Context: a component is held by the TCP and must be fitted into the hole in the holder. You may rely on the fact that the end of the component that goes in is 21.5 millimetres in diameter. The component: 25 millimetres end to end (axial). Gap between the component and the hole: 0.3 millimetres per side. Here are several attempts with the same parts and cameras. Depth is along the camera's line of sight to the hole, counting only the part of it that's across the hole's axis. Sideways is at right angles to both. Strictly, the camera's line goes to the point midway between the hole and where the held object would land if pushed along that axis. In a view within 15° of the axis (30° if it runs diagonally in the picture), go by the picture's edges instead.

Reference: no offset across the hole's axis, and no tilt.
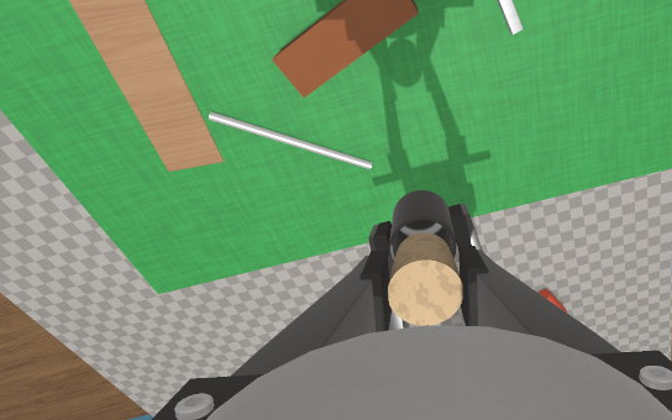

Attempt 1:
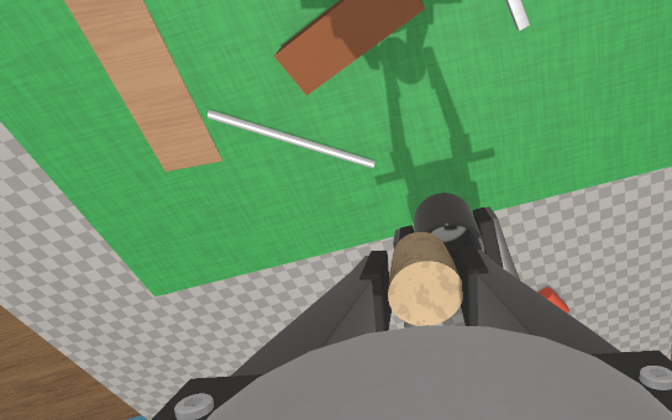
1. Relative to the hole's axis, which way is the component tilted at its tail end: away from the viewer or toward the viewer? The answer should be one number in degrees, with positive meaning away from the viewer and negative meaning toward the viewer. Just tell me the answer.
1

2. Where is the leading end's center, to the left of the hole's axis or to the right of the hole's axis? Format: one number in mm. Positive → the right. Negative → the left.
-11

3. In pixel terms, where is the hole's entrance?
[450, 254]

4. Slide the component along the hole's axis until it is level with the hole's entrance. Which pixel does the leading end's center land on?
[420, 255]

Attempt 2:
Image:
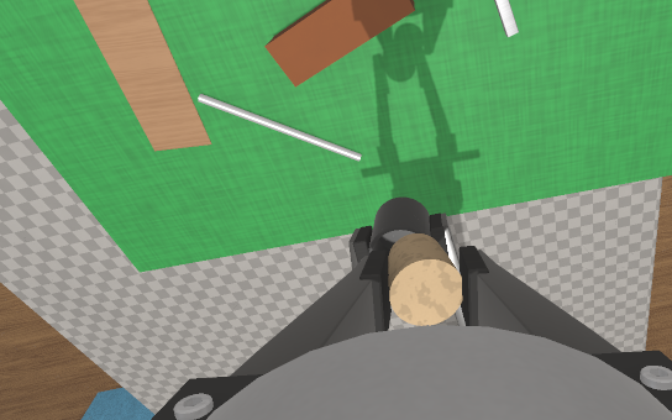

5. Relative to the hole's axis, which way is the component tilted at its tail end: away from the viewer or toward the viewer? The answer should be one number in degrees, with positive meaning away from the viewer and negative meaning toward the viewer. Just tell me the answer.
-3

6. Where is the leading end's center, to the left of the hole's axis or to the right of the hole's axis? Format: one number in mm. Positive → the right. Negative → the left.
5

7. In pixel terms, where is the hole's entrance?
[401, 256]

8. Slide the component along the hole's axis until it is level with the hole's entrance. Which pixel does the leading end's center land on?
[415, 244]

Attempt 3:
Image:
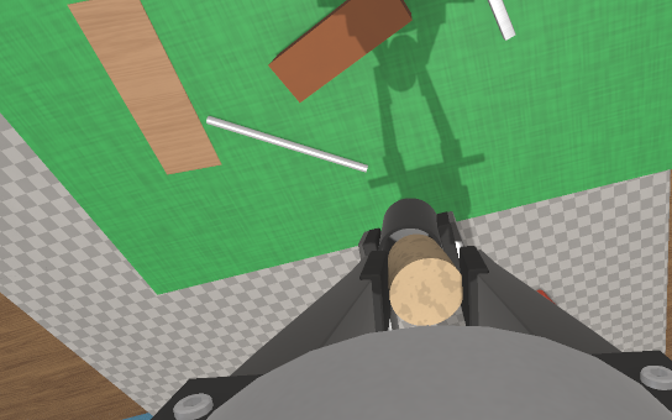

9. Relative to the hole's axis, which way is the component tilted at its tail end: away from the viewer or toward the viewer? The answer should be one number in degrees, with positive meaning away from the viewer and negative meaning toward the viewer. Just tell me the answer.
-2

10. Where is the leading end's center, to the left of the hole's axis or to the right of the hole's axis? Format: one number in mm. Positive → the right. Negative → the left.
2

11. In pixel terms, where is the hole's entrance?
[410, 255]

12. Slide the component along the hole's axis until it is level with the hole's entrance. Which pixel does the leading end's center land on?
[415, 244]

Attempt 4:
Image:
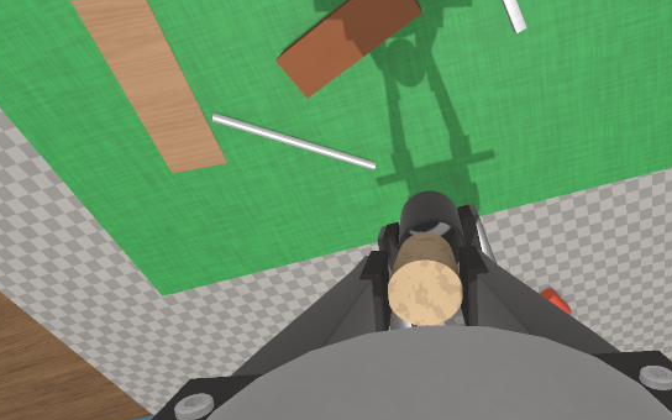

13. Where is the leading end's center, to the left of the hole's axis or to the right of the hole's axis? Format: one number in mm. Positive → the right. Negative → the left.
-3

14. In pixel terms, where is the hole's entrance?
[432, 249]

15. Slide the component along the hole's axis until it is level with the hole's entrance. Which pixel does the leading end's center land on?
[425, 249]

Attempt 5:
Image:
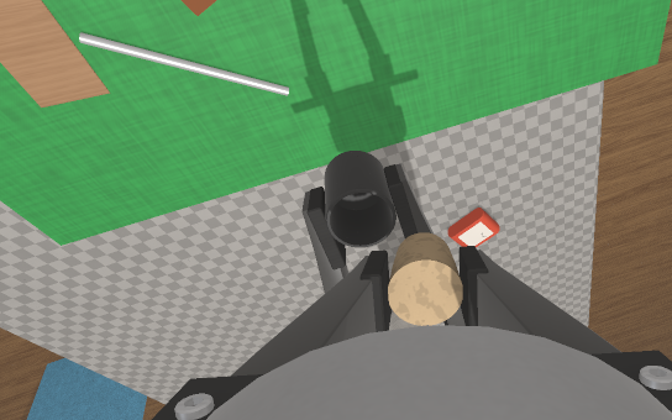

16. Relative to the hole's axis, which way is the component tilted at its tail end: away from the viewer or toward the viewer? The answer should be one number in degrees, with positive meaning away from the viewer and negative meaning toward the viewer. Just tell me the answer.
-14

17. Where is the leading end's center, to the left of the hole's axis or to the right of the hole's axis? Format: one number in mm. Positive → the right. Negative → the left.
18

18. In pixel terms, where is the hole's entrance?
[361, 220]

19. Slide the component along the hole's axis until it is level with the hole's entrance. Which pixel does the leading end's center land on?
[416, 234]

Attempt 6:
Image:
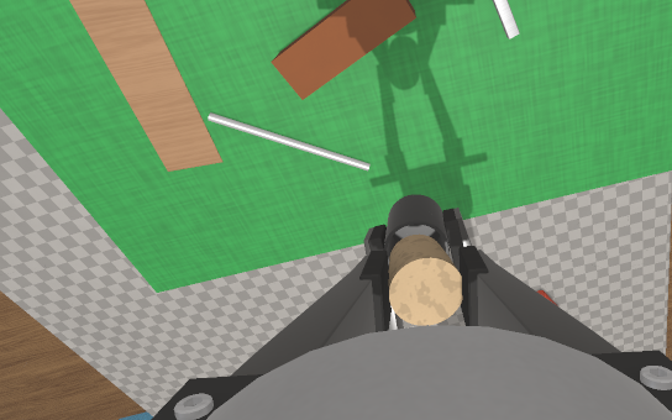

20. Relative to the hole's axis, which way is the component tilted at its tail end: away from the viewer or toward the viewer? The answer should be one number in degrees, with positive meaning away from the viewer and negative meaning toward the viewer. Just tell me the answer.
-3

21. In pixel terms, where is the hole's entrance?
[416, 251]

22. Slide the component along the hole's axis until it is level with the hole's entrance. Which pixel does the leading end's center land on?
[416, 246]

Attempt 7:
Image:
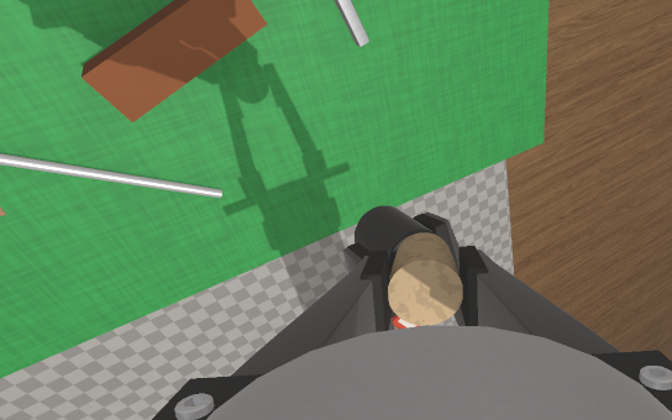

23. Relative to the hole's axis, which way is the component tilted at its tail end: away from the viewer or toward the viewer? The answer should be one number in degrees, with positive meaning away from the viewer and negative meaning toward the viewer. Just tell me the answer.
-19

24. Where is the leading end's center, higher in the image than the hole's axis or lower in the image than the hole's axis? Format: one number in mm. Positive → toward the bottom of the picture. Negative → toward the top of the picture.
-3

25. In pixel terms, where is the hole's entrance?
[416, 261]

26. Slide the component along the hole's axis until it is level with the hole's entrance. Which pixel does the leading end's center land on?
[415, 251]
